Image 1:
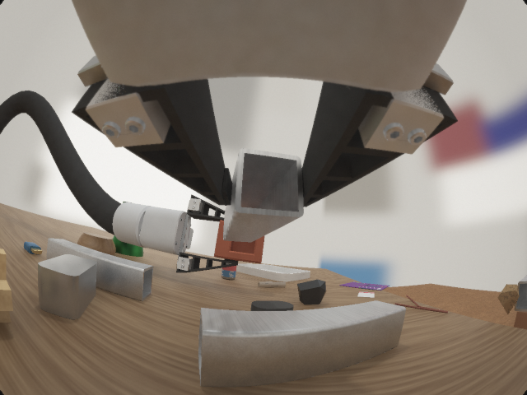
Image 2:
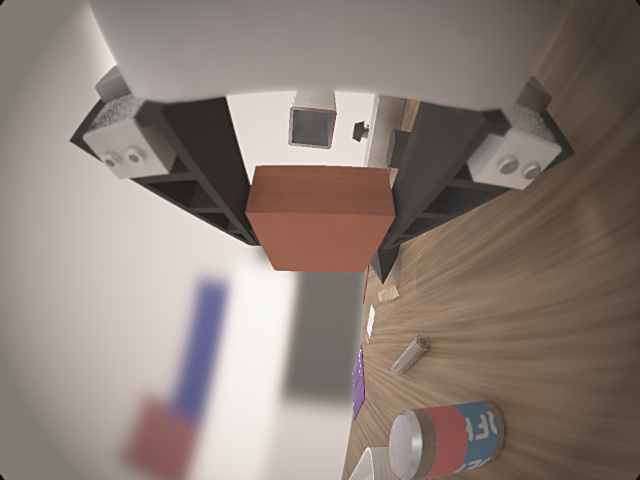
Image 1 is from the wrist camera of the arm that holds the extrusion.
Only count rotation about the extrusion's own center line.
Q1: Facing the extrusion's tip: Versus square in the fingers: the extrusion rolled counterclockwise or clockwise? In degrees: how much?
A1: Counterclockwise, 0.1°

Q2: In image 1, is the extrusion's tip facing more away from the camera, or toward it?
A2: Away

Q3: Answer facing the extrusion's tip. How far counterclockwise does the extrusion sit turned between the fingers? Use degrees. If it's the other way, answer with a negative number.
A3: 0.1
